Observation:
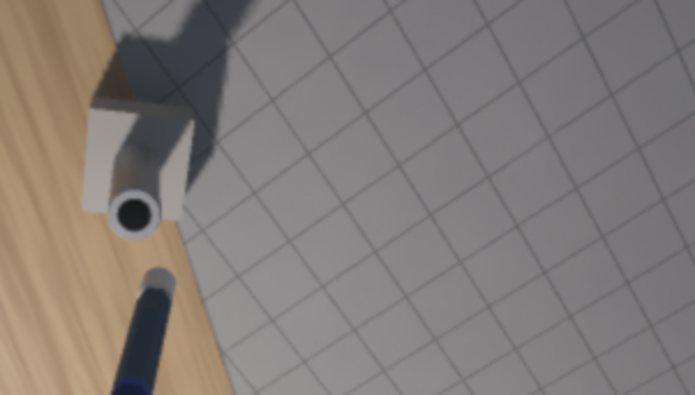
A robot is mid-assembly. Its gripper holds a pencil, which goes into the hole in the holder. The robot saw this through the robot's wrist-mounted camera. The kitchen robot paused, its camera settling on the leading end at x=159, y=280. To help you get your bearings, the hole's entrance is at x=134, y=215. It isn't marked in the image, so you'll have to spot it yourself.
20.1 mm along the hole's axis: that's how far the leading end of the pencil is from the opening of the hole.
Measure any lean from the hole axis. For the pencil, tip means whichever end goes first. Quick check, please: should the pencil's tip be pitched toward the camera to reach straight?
No

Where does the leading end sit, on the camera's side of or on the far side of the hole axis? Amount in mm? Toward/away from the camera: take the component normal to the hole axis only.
far side, 8.3 mm

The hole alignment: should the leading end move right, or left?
left

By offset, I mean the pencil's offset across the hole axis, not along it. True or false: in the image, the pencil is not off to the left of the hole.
True

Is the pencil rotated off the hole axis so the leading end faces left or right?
right

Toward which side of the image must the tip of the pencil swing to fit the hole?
Left

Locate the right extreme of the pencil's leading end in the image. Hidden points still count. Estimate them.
x=172, y=281

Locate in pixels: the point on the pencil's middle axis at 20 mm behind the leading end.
x=148, y=324

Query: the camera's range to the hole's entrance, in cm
22.3 cm

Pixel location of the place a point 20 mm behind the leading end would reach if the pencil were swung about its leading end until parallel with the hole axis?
x=160, y=318

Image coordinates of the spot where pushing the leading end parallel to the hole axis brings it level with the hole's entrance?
x=158, y=248
